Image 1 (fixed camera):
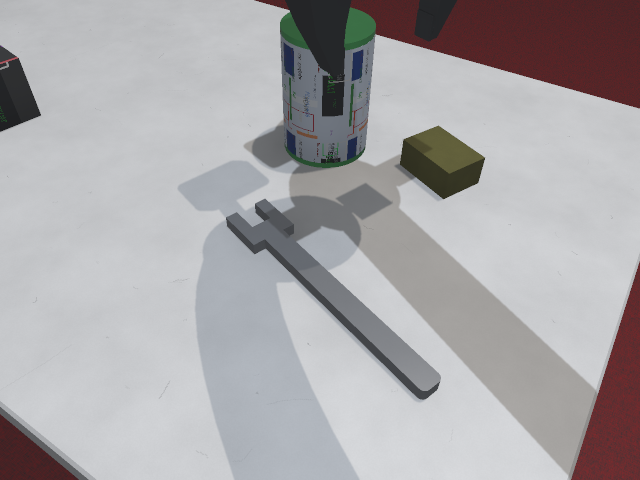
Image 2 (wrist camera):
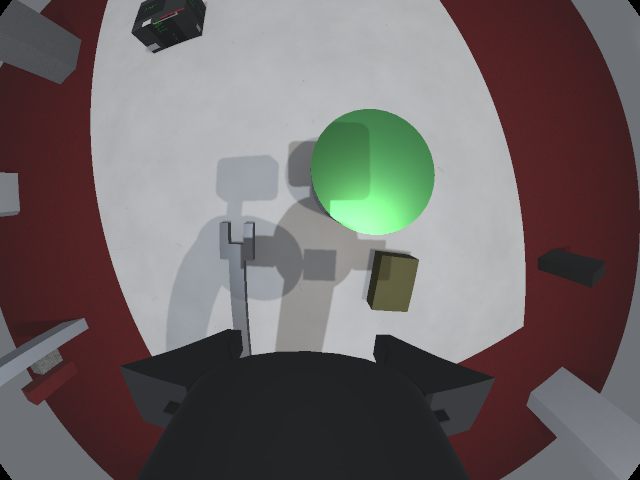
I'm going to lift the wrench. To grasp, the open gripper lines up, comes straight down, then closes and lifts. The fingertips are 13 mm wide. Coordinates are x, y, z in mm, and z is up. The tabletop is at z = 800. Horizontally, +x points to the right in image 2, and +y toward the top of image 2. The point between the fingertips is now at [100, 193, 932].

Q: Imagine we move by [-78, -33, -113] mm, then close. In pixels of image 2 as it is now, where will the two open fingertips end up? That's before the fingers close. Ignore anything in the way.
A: [204, 306] and [268, 312]

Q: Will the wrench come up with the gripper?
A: No.
